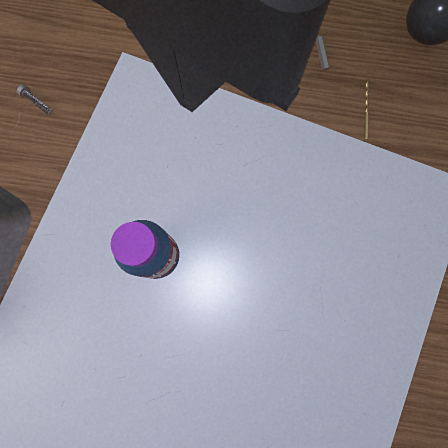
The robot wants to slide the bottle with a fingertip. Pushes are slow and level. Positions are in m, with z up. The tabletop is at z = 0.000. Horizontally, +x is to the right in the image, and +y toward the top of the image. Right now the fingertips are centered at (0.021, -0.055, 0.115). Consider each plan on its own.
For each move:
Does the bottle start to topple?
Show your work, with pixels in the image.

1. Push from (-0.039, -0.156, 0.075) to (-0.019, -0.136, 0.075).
Center of mass: (147, 250)
Path: (101, 277) to (133, 247)
The push is 0.075 m up, and the edge of the base is 0.020 m past the center of mass.
Tipping takes table friction over about 0.3, and most tables have more.
Answer: Yes.

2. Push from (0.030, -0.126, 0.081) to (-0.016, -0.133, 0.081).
Center of mass: (147, 250)
Path: (206, 231) to (136, 242)
The push is 0.081 m up, and the edge of the base is 0.020 m past the center of mass.
Tipping takes table friction over about 0.2, and most tables have more.
Answer: Yes.
